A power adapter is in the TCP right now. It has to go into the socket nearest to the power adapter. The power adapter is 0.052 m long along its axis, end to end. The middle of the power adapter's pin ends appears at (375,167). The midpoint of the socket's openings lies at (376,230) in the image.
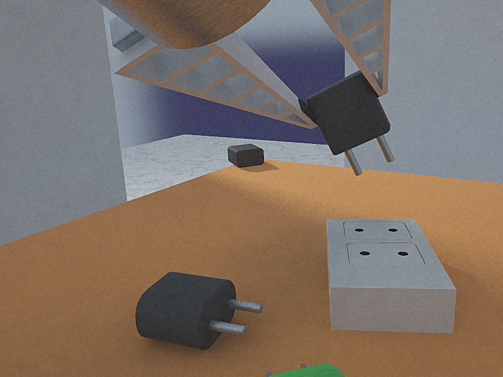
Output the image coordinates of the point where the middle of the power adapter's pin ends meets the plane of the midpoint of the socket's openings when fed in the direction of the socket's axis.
(373,229)

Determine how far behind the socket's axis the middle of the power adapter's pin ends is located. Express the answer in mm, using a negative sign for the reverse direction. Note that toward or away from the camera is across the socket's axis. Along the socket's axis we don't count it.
+1.5

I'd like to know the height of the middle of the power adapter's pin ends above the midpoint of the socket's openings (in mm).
36.7 mm

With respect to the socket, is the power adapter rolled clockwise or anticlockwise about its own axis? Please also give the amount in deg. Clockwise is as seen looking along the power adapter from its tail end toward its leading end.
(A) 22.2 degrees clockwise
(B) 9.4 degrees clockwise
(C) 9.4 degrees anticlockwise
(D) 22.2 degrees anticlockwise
B

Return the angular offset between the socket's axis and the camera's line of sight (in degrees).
69.0 degrees

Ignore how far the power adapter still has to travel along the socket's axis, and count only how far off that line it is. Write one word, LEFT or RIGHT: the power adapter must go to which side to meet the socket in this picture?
RIGHT

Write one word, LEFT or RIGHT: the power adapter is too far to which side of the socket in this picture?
LEFT

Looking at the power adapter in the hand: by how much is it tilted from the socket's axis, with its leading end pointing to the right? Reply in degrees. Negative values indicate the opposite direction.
+25.2

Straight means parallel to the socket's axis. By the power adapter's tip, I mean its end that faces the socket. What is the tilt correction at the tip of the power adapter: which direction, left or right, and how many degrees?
Left, 25.2°

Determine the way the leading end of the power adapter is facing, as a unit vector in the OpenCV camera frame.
[0.47, 0.86, 0.18]
